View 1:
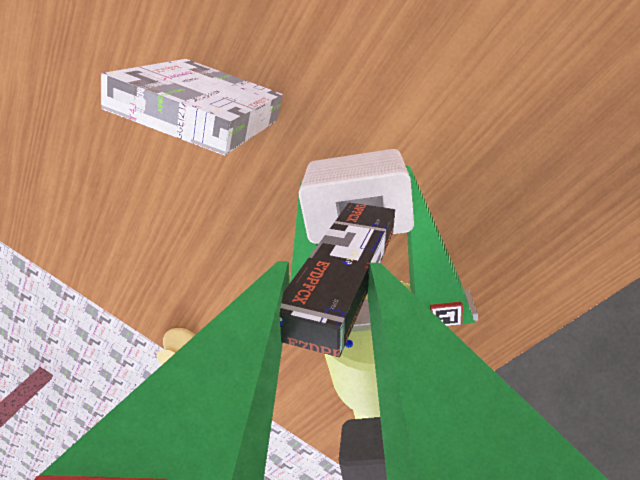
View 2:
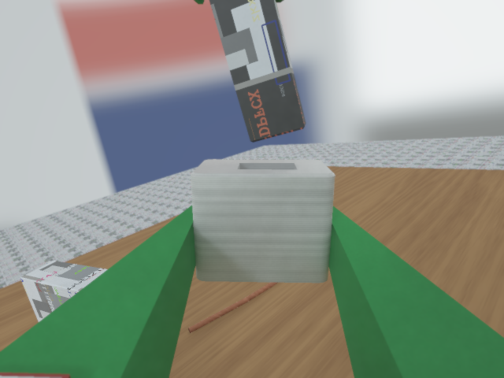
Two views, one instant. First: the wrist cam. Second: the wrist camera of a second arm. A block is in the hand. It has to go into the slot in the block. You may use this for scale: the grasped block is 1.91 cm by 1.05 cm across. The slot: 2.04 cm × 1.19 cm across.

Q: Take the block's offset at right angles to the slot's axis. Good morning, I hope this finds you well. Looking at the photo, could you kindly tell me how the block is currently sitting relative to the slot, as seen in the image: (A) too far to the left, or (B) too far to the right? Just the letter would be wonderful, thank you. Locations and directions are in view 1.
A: B
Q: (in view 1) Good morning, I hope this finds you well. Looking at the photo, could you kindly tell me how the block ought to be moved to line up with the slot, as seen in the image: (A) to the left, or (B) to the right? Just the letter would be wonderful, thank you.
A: A
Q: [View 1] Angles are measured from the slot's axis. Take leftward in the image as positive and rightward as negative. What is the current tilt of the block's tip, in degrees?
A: -16°
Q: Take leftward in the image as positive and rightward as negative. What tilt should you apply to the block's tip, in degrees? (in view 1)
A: 16°
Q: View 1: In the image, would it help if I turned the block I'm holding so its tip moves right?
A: No
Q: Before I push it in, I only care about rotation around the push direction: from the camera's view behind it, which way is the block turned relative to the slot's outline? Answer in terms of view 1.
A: Clockwise
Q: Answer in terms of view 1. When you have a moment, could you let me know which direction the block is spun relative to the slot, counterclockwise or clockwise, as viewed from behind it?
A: Clockwise
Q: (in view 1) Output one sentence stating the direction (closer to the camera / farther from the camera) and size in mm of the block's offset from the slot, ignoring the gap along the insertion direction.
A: The block is 2 mm closer to the camera.
